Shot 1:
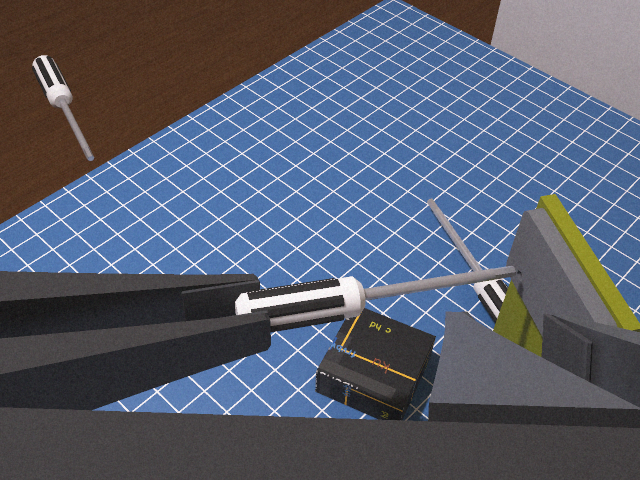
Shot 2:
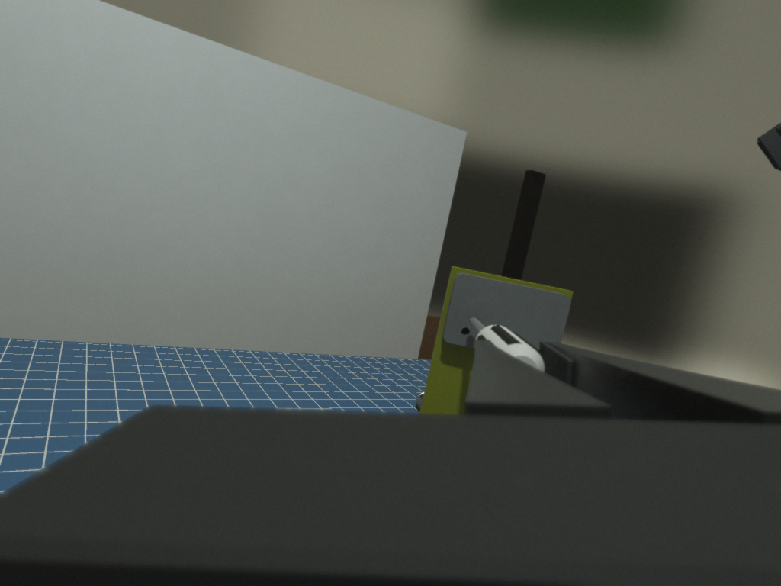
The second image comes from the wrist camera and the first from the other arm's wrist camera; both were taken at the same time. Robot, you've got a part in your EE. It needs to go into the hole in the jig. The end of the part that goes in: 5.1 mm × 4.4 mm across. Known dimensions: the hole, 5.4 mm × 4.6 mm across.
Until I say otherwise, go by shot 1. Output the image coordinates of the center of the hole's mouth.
(519, 275)
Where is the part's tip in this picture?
(513, 270)
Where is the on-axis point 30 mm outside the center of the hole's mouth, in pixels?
(457, 288)
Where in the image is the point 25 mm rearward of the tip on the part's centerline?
(460, 279)
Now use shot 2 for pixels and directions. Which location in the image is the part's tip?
(473, 321)
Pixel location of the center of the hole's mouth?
(465, 331)
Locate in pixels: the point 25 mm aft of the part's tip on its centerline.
(479, 328)
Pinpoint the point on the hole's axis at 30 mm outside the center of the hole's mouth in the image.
(472, 342)
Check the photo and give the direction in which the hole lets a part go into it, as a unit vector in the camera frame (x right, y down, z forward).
[0.03, -0.12, 0.99]
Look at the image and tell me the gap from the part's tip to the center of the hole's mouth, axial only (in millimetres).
5.7
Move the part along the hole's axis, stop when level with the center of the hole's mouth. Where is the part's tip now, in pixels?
(471, 319)
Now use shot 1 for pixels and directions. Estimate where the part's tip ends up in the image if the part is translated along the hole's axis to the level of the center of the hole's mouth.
(525, 268)
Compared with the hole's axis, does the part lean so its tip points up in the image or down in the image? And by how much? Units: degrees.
2° down
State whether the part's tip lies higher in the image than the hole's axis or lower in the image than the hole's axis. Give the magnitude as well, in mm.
2.6 mm higher
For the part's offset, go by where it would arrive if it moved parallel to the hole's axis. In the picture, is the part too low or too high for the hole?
It's too high in the picture.
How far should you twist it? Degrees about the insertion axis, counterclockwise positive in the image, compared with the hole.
-10
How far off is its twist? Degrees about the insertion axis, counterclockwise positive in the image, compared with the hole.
+10
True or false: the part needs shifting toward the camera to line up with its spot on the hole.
False
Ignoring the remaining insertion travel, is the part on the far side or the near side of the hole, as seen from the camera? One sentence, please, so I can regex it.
It is on the near side.
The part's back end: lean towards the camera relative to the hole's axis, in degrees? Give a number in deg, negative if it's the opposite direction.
+1
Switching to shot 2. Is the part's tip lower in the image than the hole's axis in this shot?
no
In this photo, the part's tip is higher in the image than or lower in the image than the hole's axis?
higher
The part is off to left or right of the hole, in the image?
Right
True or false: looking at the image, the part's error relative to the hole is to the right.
True
